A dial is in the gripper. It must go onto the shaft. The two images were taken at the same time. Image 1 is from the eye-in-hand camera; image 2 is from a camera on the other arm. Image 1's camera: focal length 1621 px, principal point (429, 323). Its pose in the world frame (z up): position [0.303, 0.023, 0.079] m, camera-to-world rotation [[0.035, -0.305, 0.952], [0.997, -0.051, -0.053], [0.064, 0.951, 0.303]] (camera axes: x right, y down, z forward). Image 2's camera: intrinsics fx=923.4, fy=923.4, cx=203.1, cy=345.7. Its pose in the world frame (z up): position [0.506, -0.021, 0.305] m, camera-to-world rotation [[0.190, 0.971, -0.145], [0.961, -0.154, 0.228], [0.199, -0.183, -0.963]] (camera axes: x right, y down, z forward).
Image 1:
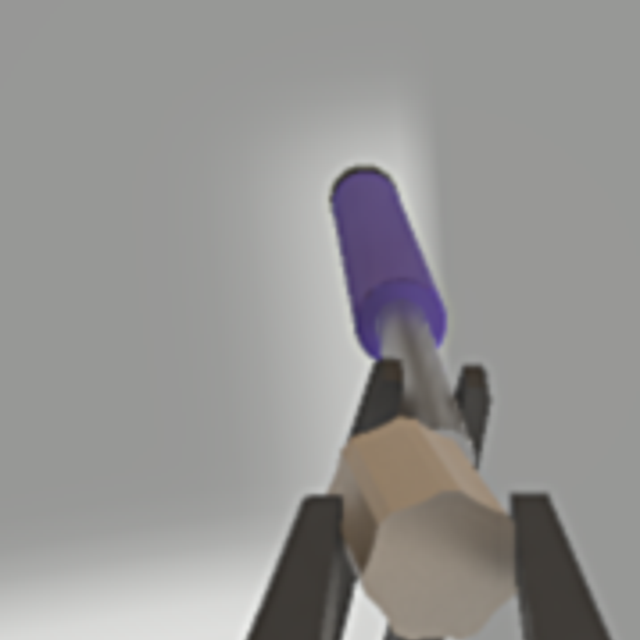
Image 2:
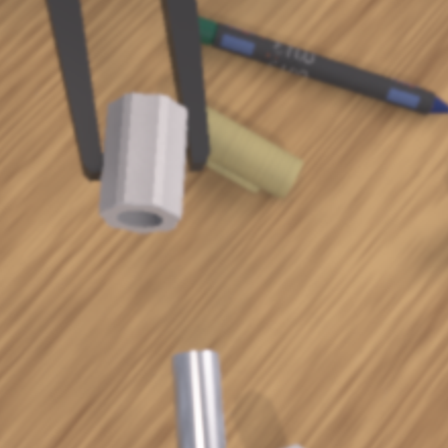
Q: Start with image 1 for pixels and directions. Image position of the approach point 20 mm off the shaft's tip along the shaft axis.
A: (459, 524)

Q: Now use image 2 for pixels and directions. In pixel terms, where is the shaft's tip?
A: (194, 356)

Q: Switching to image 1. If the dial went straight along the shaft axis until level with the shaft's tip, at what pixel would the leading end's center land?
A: (380, 405)

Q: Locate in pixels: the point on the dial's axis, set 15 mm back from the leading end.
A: (429, 542)

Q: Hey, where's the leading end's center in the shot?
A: (397, 486)

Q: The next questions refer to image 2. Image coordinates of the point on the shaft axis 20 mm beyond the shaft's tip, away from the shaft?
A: (186, 243)

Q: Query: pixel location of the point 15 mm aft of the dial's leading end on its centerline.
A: (145, 142)

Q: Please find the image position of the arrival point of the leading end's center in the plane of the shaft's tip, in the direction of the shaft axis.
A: (148, 366)

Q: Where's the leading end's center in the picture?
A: (139, 219)

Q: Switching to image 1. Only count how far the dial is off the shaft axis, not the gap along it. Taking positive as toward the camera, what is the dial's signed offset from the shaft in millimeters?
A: +8.8 mm

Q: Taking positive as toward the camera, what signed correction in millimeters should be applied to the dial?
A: -8.8 mm

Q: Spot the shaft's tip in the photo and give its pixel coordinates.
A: (441, 461)

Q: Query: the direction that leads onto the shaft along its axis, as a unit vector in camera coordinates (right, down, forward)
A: [-0.09, -0.26, 0.96]

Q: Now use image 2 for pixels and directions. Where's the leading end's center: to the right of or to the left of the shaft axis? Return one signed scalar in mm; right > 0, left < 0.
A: -8.0
